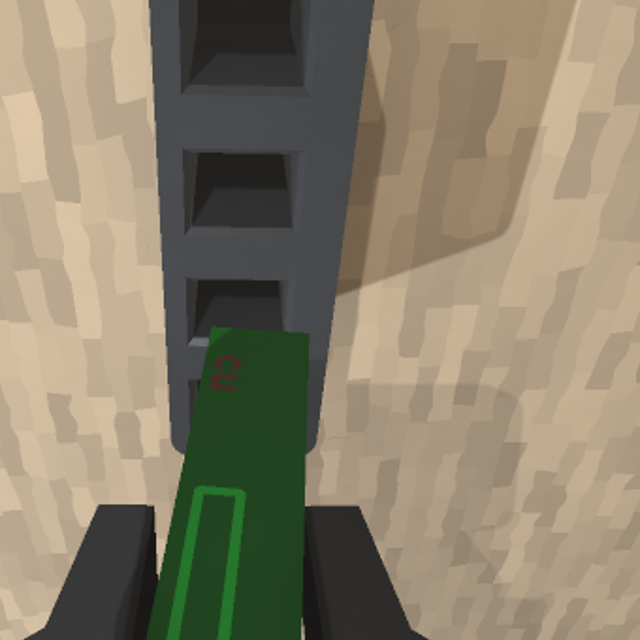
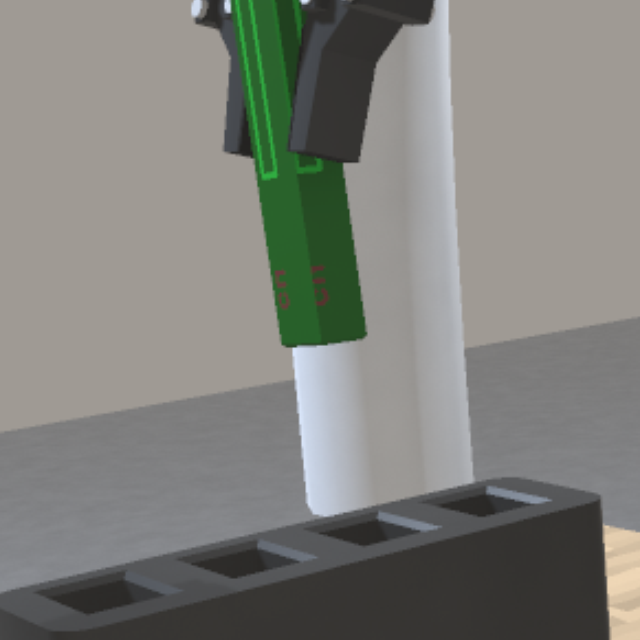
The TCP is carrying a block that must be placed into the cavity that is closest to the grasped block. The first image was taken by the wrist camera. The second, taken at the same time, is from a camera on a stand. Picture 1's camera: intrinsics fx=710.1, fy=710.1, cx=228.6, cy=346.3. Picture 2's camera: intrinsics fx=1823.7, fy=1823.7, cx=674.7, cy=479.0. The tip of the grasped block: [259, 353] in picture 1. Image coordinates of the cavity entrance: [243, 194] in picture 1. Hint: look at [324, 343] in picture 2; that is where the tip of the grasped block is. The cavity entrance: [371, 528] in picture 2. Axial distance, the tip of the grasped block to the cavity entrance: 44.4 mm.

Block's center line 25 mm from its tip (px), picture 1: [247, 454]
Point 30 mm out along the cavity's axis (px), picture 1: [245, 267]
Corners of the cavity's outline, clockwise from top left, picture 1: [189, 155], [299, 157], [293, 231], [191, 229]
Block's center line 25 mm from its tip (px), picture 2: [307, 229]
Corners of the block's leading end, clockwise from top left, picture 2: [286, 347], [325, 341], [362, 339], [323, 345]
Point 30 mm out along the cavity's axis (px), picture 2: [359, 399]
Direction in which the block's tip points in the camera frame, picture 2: [0.12, 0.98, 0.14]
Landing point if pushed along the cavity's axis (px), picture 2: [343, 538]
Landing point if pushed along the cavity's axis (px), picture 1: [253, 231]
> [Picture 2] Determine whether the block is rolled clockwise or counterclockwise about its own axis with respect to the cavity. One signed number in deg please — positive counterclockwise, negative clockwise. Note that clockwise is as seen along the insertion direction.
0.7
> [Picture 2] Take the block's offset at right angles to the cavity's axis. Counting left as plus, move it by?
-6.5 mm
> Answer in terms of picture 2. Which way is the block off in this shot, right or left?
It's off to the left.
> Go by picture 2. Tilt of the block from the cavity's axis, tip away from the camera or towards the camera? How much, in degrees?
5.1 deg towards
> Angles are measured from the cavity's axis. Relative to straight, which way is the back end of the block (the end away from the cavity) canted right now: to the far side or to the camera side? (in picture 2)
Far side
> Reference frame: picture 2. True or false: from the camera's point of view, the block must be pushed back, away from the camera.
True
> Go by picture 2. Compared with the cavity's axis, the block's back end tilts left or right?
Left
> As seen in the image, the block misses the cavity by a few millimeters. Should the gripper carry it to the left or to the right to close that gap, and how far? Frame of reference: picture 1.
To the left, 2.0 mm
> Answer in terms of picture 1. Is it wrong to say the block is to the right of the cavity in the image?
No
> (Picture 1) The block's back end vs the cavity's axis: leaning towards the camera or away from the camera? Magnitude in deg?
0.7 deg towards
